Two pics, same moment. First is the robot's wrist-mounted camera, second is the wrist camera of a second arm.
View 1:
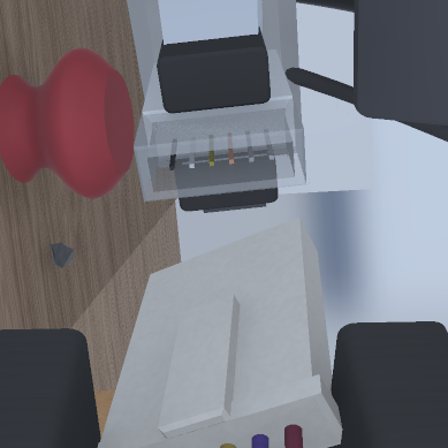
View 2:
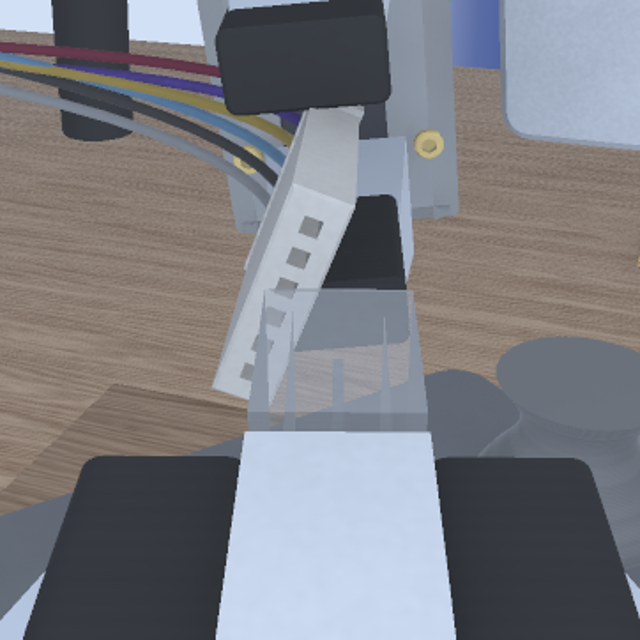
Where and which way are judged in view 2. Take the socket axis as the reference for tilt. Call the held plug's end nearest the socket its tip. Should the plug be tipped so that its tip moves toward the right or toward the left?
Its tip should move toward the right.
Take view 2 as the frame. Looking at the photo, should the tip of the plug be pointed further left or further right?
It should be pointed further right.
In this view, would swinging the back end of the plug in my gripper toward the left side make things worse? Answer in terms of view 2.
No
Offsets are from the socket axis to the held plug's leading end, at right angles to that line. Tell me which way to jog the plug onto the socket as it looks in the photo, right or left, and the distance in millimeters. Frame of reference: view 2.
Right, 5.0 millimeters
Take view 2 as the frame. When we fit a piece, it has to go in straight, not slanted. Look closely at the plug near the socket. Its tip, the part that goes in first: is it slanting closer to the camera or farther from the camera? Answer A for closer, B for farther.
A
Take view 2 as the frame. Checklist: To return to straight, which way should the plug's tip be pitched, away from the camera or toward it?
The tip should be pitched 5° away from the camera.
